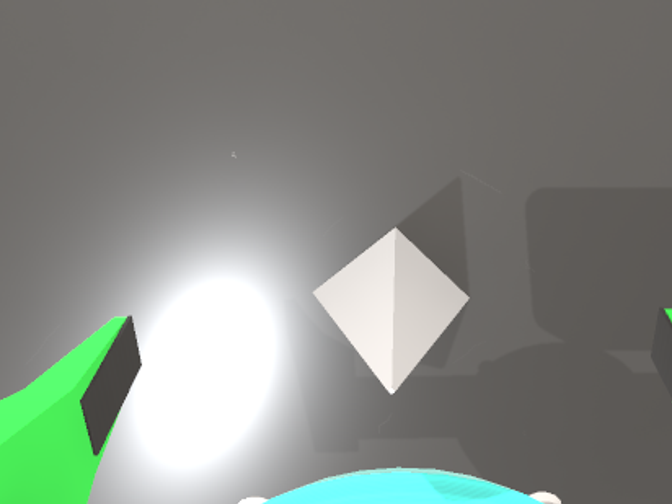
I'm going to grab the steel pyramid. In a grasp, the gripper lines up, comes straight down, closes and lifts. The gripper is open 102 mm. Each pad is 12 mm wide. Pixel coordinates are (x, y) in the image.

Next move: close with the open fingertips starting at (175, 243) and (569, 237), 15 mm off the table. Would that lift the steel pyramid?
No
